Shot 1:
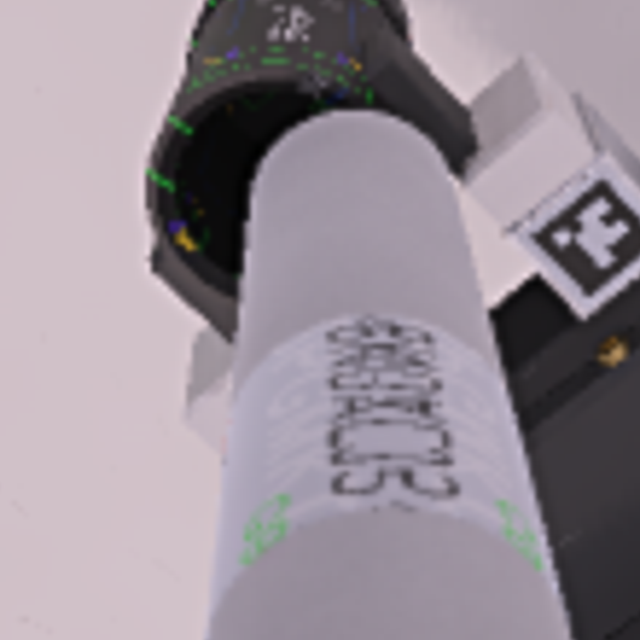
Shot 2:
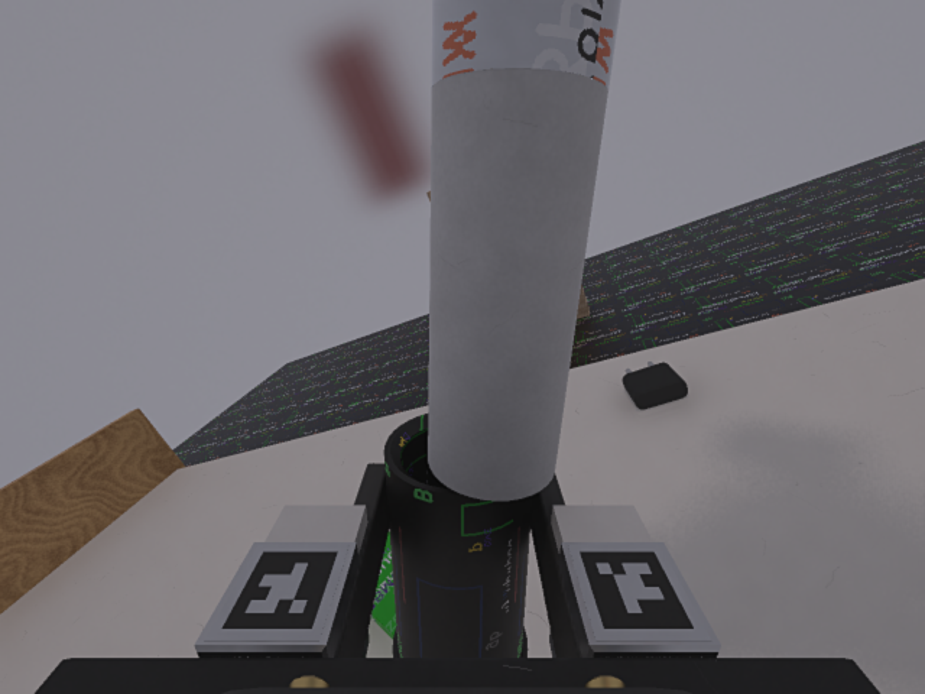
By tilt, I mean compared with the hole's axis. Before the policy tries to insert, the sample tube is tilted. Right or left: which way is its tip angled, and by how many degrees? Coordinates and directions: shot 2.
Left, 2 degrees
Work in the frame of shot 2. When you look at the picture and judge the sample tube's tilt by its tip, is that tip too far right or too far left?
The tip is too far left.
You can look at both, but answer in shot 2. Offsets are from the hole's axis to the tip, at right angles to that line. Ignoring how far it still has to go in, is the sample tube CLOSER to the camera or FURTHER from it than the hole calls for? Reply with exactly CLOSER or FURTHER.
CLOSER
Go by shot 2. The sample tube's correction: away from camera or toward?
Away from the camera.
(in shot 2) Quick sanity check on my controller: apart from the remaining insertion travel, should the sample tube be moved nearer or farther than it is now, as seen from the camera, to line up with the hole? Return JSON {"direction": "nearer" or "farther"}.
{"direction": "farther"}
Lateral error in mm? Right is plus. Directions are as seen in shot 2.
6.6 mm
